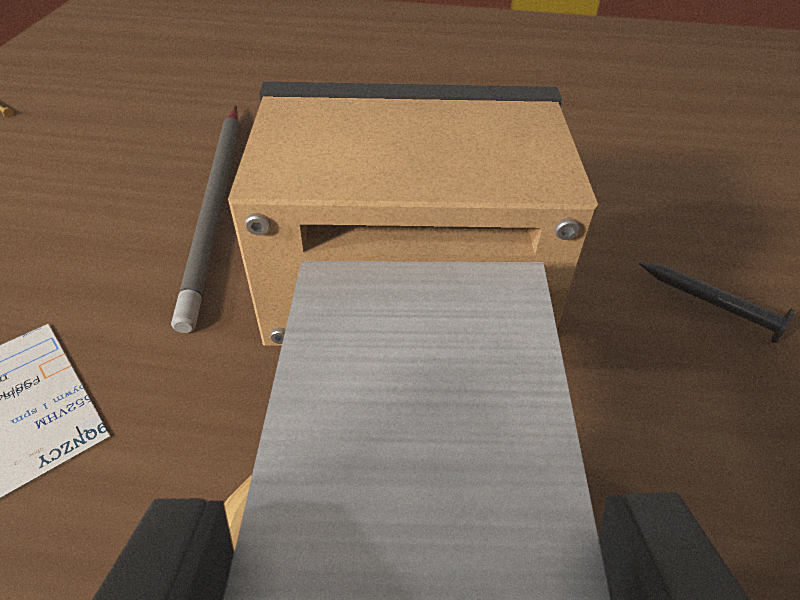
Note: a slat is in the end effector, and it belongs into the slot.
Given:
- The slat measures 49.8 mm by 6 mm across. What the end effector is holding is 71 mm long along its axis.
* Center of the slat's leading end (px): (421, 271)
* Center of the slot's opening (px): (420, 240)
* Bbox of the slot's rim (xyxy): [299, 224, 542, 255]
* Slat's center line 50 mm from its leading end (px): (417, 500)
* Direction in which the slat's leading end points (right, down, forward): [0.04, -0.72, 0.69]
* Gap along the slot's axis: 8.5 mm
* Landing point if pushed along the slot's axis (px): (420, 244)
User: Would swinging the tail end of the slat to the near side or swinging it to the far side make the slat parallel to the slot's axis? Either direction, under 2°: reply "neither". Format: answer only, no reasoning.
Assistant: neither
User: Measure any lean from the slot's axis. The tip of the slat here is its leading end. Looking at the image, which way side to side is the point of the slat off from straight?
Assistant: Right
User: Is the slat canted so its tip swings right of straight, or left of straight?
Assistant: Right
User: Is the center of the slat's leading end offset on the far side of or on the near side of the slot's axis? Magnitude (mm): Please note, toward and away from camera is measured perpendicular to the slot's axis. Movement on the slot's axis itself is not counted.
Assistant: Far side, 1.3 mm
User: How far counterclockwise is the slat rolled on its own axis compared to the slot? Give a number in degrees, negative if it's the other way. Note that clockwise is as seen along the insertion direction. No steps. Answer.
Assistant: 2.6
